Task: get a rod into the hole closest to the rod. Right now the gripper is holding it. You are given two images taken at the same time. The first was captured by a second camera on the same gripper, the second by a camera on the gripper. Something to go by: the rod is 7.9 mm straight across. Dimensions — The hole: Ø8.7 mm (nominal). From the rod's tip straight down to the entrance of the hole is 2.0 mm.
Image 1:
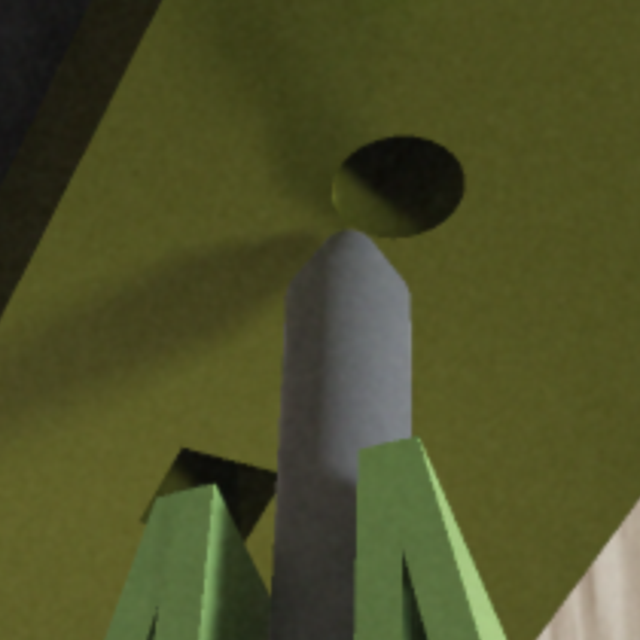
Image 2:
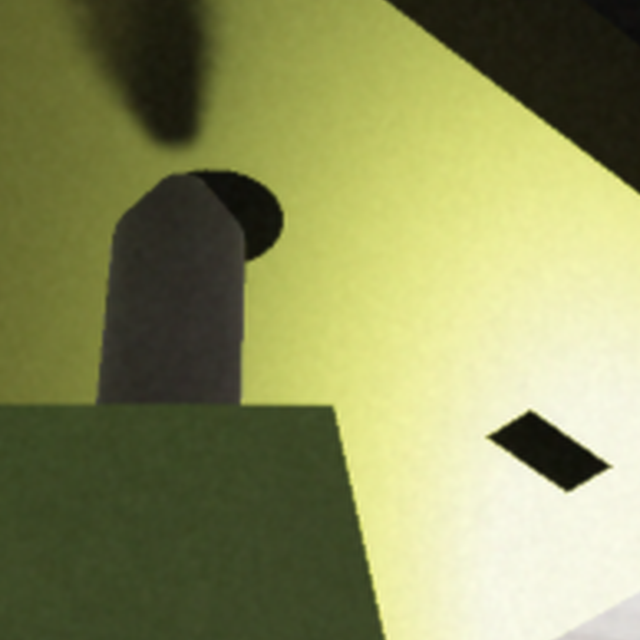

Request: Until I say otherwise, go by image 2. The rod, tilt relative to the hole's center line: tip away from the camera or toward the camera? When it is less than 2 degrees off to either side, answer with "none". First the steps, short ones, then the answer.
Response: If it were straight, the rod would be seen about 45° from end-on
It's seen about 40° from end-on
Its rear end leans 45 - 40 = 5° toward the camera, so its tip points away from the camera
Answer: away
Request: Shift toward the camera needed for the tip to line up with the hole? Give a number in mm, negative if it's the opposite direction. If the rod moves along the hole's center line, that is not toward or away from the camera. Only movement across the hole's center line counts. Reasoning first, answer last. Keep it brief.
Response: Image 2: tip at [182, 193], hole at [214, 219]
Image 1: tip at [348, 248], hole at [398, 187]
Let g be the gap along the axis, d the offset away from image 2's camera, and s the offset to the right in image 2
s ≈ -2.0 mm
In image 2 it looks -1.4 mm out along the axis: 0.72 g + 0.69 d + 0.01 s = -1.4
In image 1 it looks -3.8 mm across the axis (right is positive): 0.99 d - 0.16 s = -3.8
Solving: g = 2.1 mm, d = -4.2 mm
Answer: -4.2
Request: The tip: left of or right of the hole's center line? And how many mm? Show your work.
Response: Tip at [182, 193], hole at [214, 219]
Gap along the axis ≈ 2.0 mm
Pushed straight in, it lands at [183, 169]
Its miss has a component of 33.1 px left
Scale that way ≈ 16.26 px/mm
Offset = 33.1 / 16.26 = 2.0 mm
Answer: left, 2.0 mm
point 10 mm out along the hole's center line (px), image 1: [415, 294]
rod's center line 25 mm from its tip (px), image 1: [343, 560]
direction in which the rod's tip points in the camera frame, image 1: [0.02, -0.58, 0.81]
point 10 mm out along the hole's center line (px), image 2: [209, 343]
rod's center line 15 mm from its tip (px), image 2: [171, 368]
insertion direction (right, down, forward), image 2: [0.04, -0.59, 0.80]
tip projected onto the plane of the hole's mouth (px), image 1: [346, 227]
